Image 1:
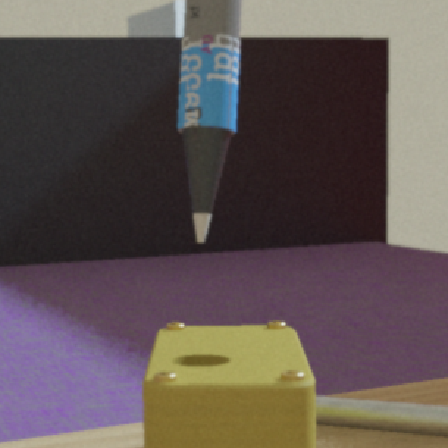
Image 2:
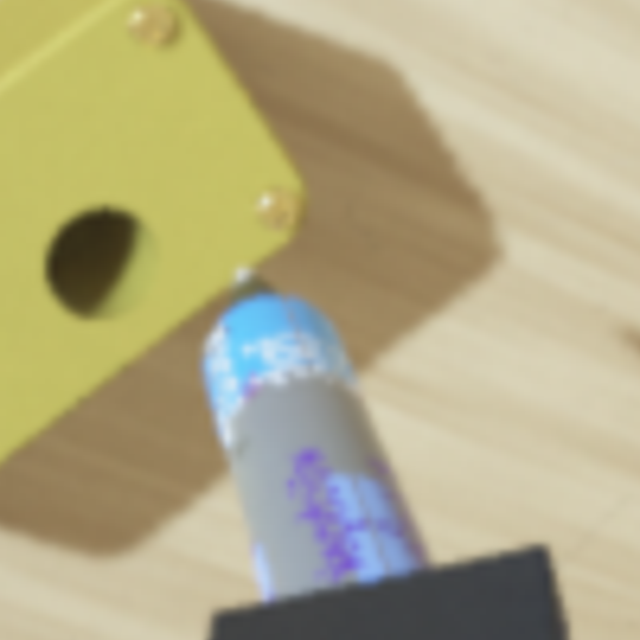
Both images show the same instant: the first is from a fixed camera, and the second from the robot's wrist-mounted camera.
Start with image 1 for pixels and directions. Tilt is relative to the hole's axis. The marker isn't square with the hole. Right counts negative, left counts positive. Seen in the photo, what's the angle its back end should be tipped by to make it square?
4.0°
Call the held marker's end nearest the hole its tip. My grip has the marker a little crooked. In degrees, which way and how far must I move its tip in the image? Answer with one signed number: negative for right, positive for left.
-4.0°
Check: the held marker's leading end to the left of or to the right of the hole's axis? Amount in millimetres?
right, 0.5 mm
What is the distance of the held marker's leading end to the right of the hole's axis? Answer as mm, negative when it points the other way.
0.5
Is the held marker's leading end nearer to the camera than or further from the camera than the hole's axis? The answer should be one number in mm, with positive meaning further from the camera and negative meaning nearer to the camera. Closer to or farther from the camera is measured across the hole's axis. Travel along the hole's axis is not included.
-11.1
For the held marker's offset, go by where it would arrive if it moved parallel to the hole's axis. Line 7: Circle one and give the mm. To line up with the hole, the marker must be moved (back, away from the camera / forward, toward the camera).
Back, away from the camera, 11.1 mm
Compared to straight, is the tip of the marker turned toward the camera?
Yes
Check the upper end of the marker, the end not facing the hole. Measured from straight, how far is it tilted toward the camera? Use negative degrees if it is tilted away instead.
-11.2°
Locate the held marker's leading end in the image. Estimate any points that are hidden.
(200, 242)
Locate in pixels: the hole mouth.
(201, 360)
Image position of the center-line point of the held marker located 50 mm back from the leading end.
(211, 39)
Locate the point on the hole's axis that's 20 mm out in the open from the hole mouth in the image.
(199, 283)
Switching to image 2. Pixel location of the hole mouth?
(102, 264)
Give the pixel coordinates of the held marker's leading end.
(244, 273)
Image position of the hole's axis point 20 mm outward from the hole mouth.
(143, 308)
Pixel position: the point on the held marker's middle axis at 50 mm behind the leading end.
(304, 449)
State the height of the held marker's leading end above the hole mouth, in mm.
31.7 mm
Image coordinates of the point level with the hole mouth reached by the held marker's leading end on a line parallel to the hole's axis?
(168, 207)
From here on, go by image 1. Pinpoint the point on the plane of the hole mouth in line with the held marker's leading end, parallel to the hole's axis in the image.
(202, 369)
